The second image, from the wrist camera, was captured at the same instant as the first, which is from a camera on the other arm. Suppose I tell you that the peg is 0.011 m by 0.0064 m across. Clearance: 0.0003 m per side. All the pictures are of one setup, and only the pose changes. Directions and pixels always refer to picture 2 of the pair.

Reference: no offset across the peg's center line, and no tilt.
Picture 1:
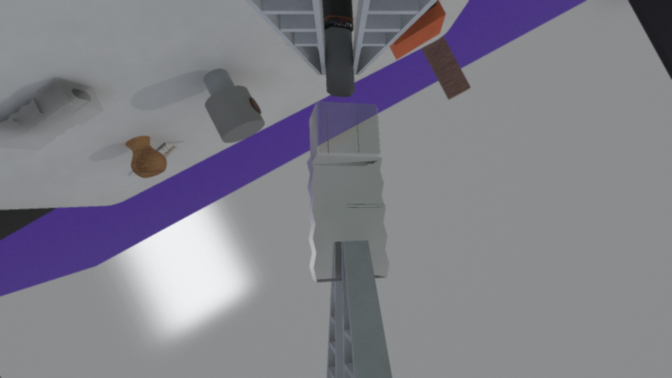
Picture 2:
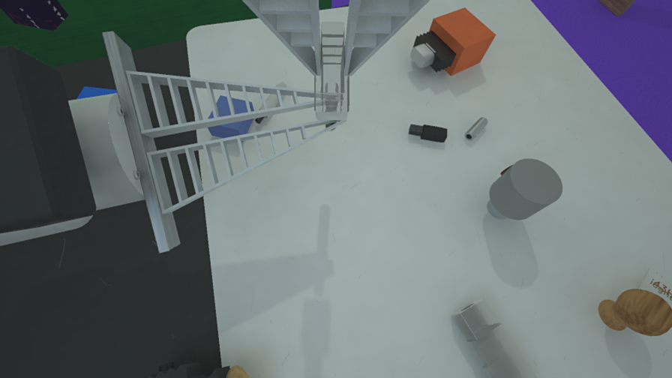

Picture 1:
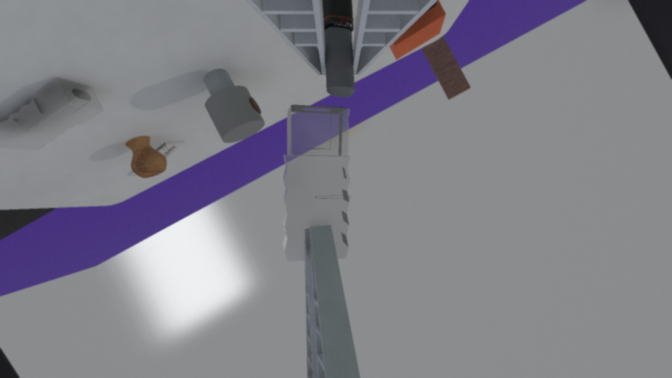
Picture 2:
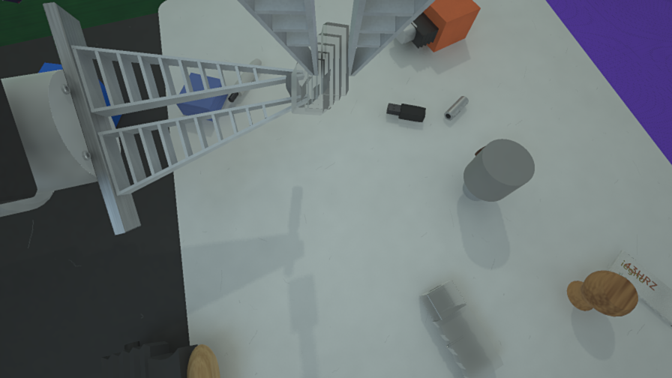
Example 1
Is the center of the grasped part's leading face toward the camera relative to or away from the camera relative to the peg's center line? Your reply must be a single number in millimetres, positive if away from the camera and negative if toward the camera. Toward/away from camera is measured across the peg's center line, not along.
-10.5
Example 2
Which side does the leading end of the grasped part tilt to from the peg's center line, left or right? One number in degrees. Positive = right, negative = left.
-14.1
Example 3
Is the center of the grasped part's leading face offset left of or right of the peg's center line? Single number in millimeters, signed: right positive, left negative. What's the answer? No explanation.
6.0
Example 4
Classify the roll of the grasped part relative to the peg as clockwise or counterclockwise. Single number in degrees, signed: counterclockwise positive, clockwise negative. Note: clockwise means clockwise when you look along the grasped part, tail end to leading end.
0.0
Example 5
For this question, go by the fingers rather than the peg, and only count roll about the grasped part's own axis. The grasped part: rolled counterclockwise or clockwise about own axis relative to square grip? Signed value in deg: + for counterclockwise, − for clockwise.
0.0
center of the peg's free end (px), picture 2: (291, 81)

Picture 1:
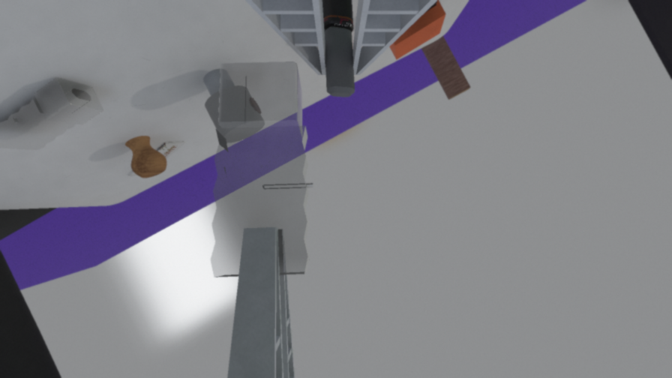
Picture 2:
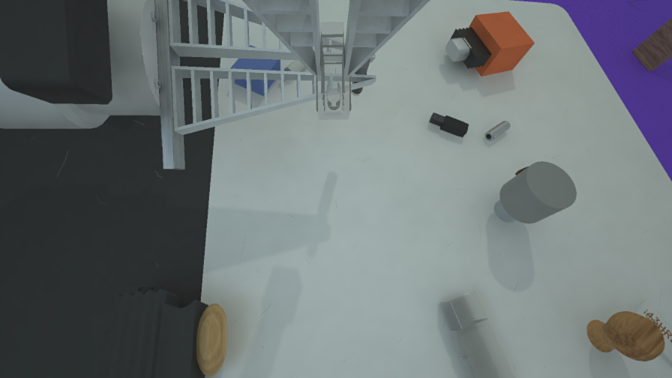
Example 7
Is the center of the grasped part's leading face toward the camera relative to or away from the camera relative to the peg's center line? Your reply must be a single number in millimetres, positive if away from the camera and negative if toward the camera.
-28.3
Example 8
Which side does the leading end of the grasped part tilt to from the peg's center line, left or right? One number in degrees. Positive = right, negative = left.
1.2
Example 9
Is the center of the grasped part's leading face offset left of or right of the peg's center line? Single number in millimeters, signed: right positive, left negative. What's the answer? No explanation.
-13.2
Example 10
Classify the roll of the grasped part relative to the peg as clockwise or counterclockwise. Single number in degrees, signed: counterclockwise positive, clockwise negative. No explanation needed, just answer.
12.3
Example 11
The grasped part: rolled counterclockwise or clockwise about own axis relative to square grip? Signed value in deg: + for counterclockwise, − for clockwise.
0.9
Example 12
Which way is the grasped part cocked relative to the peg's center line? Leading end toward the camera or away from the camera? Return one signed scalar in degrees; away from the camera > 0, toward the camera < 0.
0.5
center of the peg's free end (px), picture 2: (365, 57)

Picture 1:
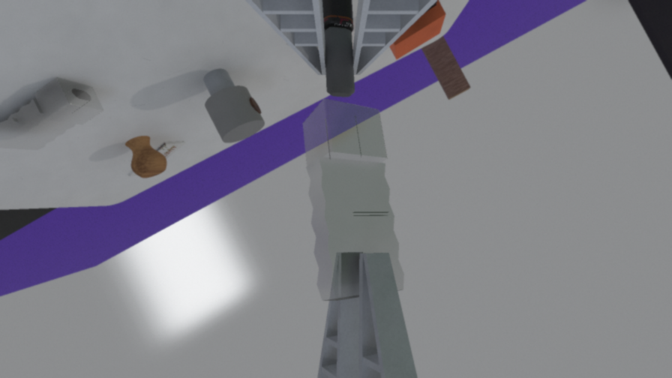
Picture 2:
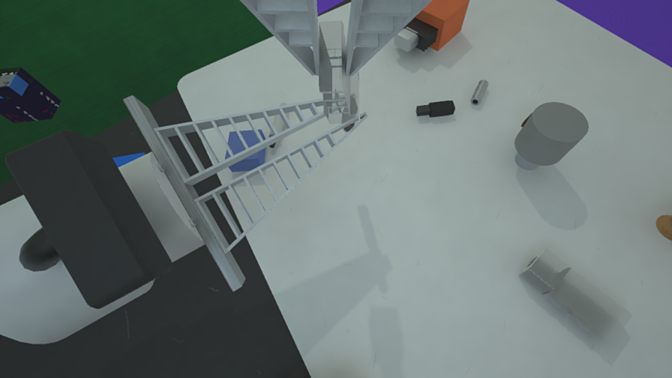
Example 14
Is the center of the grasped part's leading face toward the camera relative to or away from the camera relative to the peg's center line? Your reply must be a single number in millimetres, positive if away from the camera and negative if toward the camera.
-4.4
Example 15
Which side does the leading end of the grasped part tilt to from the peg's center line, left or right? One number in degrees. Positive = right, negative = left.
7.3
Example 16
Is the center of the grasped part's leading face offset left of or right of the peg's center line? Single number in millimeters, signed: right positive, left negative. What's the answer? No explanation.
-4.2
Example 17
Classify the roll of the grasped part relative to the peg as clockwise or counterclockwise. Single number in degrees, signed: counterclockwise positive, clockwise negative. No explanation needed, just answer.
-16.3
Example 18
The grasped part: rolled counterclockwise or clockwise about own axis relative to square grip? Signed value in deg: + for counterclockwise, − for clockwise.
-0.1
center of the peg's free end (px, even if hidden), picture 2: (351, 104)
